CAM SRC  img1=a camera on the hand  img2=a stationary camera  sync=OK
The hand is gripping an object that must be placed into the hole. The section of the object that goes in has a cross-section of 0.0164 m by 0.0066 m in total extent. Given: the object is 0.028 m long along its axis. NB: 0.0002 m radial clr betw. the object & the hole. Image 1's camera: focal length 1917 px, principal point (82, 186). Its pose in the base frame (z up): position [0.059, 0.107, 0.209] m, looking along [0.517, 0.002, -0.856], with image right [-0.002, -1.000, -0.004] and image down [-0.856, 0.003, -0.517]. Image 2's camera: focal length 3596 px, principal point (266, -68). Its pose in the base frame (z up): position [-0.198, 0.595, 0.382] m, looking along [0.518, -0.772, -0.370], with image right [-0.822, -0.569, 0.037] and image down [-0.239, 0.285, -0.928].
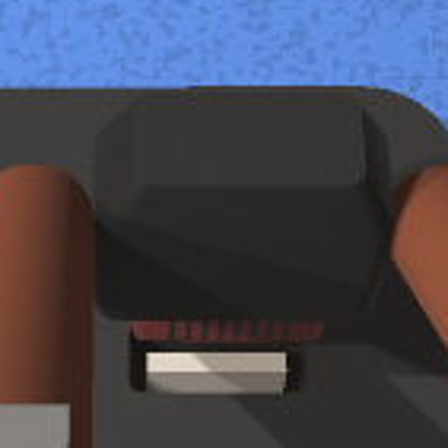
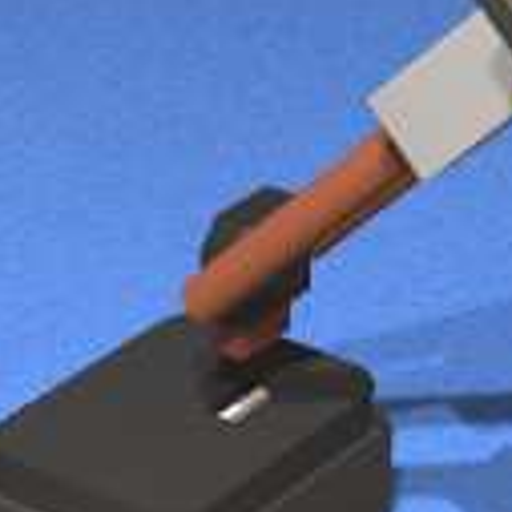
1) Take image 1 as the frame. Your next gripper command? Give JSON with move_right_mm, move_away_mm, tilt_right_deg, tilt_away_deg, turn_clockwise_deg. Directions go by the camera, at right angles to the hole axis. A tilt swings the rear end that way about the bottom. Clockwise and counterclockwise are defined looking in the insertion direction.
{"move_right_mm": -0.2, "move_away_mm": 1.6, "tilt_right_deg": 0, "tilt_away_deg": 0, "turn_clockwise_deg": -1}
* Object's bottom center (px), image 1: (226, 308)
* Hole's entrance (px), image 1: (217, 358)
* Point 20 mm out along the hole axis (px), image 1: (230, 255)
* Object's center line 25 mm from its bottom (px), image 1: (245, 158)
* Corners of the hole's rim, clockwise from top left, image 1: (128, 325), (304, 325), (308, 391), (129, 392)
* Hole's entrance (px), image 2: (243, 399)
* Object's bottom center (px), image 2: (253, 340)
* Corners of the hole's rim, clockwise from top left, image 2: (203, 410), (253, 376), (283, 387), (233, 421)
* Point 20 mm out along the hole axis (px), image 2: (247, 305)
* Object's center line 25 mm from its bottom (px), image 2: (257, 221)
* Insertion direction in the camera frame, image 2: [-0.04, 0.93, 0.37]
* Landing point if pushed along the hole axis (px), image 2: (250, 401)
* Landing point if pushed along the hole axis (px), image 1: (217, 374)
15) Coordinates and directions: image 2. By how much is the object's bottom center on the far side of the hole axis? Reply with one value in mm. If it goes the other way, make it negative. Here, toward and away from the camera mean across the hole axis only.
-1
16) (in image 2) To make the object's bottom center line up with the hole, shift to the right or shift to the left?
Left
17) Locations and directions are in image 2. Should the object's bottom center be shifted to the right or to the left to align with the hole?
Left
